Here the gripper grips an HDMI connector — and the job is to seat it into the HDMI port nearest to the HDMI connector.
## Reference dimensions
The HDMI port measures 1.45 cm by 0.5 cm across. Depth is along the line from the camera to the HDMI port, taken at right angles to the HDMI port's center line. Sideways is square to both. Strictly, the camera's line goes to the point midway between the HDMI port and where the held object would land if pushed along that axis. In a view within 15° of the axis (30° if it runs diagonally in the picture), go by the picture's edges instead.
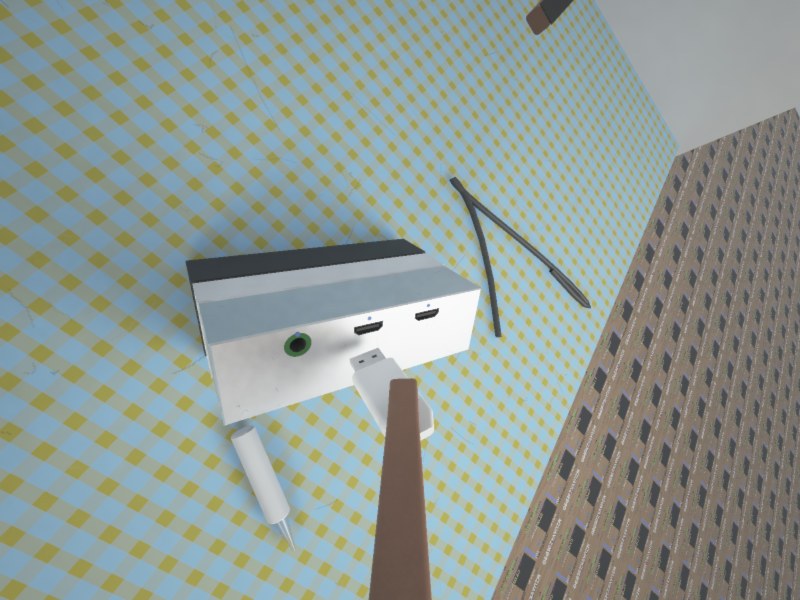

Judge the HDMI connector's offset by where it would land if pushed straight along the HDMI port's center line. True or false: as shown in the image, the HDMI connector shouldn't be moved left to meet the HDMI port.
True

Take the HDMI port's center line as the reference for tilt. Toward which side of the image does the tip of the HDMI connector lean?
Right

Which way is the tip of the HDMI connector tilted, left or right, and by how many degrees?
Right, 4 degrees

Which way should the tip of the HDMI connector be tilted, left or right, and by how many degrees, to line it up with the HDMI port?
Left, 4 degrees

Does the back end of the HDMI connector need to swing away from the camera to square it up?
No

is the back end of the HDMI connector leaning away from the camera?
yes

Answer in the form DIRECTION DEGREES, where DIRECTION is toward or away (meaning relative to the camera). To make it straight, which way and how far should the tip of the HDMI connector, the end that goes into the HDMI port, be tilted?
away 6

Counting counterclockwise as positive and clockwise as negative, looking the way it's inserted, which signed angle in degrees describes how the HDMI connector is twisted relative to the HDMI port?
9°

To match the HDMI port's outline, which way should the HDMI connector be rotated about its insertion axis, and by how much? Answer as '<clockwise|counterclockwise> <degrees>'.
clockwise 9

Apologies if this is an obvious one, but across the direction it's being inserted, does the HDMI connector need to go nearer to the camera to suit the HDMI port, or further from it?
nearer

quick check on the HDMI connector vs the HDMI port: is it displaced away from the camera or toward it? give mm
away from the camera, 4.6 mm
